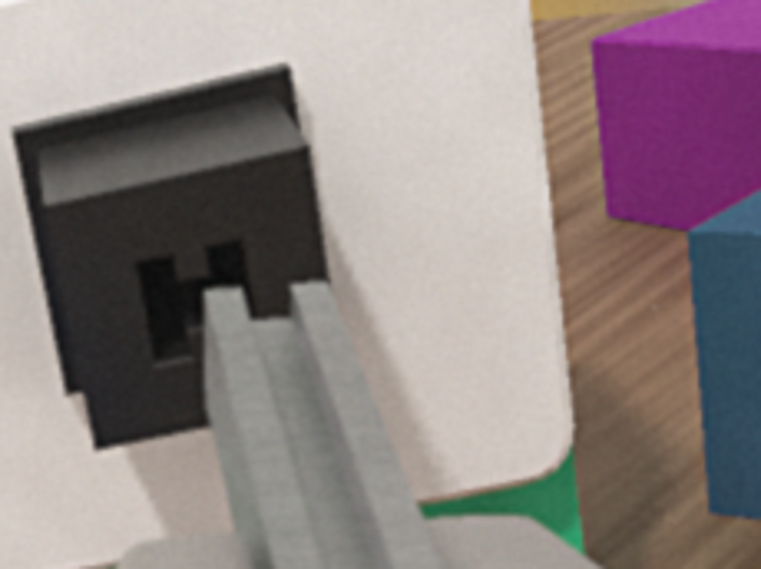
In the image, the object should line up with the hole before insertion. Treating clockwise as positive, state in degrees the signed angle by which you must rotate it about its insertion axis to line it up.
-8.4°

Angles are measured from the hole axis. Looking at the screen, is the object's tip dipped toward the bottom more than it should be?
No

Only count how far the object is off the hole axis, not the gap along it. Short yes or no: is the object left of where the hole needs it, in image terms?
No

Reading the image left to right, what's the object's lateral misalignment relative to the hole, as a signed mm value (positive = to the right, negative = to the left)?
+0.9 mm

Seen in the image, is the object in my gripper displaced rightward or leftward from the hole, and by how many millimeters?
Rightward, 0.9 mm

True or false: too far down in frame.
False

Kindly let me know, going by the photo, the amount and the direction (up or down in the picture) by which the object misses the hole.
Up, 5.9 mm

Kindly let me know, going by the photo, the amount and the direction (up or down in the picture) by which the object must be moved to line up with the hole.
Down, 5.9 mm
